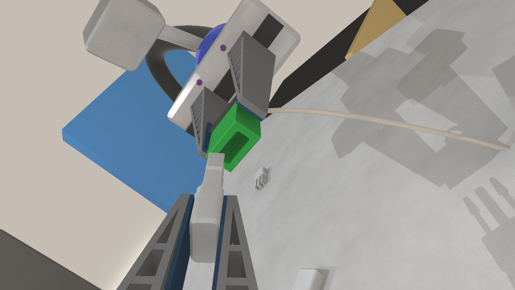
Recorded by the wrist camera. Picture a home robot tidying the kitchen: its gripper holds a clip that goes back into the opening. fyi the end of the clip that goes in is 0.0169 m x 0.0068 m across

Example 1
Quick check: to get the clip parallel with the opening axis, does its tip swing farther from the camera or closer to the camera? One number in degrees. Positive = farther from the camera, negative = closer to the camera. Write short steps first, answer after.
If it were straight, the clip would be seen about 34° from end-on
It's seen about 35° from end-on
Its rear end leans 35 - 34 = 1° farther from the camera, so its tip points closer to the camera
=> 1
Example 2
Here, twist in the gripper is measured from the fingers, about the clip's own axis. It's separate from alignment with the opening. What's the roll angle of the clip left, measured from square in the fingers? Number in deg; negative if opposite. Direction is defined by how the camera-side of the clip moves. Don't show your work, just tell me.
-3
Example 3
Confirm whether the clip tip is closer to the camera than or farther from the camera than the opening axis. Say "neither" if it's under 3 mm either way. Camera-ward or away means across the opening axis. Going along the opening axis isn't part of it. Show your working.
Tip at (216, 167), opening at (232, 148)
Gap along the axis ≈ 11.9 mm
Pushed straight in, it lands at (218, 153)
Its miss has a component of 7.3 px farther from the camera
Scale that way ≈ 1.79 px/mm
Offset = 7.3 / 1.79 = 4.1 mm
=> farther
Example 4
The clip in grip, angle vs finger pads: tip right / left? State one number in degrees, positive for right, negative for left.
-1
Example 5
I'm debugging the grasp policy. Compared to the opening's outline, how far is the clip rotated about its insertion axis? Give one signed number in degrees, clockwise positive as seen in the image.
-32°
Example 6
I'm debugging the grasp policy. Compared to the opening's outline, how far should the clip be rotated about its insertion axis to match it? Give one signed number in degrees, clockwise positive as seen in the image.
32°
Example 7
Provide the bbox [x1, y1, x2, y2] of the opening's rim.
[215, 130, 250, 164]
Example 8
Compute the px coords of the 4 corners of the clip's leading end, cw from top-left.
(209, 152), (224, 153), (223, 181), (208, 180)
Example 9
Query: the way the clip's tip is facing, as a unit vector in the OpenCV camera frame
[-0.02, -0.51, 0.86]
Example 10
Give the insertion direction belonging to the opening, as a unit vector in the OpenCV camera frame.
[-0.01, -0.49, 0.87]
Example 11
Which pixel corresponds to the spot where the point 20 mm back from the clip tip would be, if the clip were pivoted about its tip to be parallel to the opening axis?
(211, 195)
